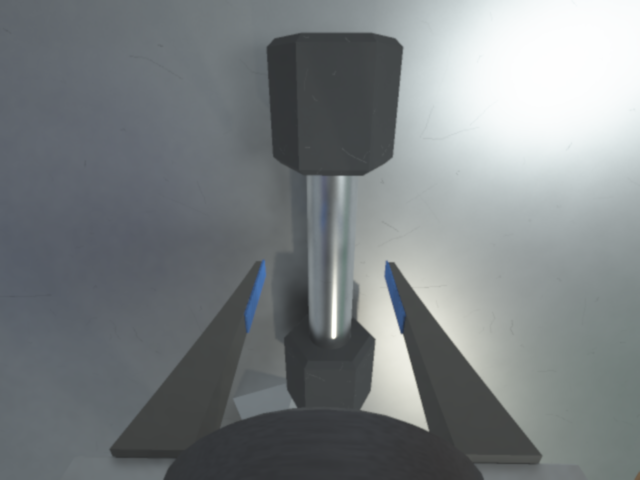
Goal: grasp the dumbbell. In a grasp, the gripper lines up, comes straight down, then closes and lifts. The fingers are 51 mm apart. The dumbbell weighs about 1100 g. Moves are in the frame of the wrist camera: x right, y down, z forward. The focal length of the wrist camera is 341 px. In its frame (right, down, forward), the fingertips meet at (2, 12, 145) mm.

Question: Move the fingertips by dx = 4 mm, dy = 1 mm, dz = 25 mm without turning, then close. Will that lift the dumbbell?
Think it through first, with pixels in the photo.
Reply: Open fingertips: (280, 264) and (382, 265)
Their height above the table: 30 mm
Way in: clear.
The fingers overlap it by 5 mm from their tips.
They meet a corner or a slope.
That's too steep for friction to hold.
Answer: No.

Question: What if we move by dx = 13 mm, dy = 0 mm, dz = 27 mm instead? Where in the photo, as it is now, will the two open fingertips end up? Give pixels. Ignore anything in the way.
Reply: (300, 262) and (401, 263)

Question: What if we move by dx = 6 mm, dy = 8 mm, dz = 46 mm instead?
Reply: (289, 275) and (380, 276)

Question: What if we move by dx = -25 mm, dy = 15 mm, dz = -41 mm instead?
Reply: (164, 326) and (329, 327)

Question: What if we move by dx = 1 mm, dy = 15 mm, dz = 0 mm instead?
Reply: (267, 302) and (387, 303)

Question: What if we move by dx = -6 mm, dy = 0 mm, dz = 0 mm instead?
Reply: (252, 267) and (371, 268)

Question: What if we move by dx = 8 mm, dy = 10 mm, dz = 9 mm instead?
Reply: (285, 287) and (398, 288)
